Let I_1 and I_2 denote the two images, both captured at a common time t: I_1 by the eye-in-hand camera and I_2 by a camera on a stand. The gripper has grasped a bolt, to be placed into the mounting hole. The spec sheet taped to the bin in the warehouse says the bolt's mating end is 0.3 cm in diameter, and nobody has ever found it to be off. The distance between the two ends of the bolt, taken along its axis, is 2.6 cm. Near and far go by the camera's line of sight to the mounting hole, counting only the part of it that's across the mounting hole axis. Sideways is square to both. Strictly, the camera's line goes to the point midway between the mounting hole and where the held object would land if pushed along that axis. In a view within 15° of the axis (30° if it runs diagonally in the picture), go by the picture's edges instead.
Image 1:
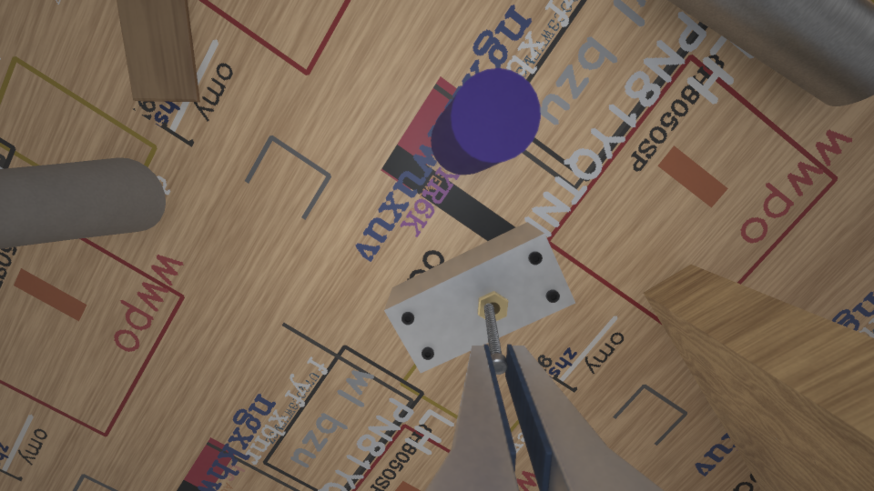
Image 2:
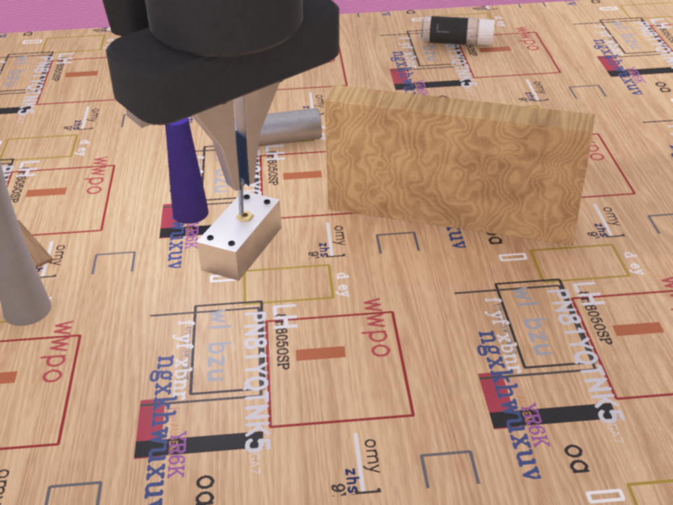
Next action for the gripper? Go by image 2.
Swing the bolt's rear end 3 deg to the left and 10 deg further from the camera, pivoting on its tip. Move the bolt 1.9 mm to the right. Then guide it straight in.
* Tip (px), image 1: (488, 307)
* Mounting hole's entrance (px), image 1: (493, 308)
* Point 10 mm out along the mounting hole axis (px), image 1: (498, 323)
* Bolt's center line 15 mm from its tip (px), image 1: (493, 339)
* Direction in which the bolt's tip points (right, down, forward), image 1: [0.05, -0.40, 0.91]
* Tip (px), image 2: (241, 213)
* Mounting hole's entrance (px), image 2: (244, 214)
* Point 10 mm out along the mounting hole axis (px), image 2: (243, 200)
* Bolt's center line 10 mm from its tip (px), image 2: (240, 201)
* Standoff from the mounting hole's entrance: 1.3 mm
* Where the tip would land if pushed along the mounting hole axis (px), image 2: (241, 215)
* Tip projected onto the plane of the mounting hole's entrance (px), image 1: (488, 305)
